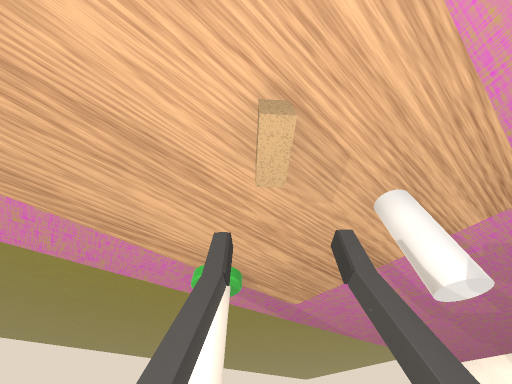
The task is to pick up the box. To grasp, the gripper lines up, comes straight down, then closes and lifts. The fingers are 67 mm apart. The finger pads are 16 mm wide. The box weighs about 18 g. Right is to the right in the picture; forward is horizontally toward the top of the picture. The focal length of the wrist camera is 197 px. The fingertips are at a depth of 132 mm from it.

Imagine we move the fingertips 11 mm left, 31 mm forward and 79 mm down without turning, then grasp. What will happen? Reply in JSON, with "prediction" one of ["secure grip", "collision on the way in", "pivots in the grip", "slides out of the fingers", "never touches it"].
{"prediction": "secure grip"}
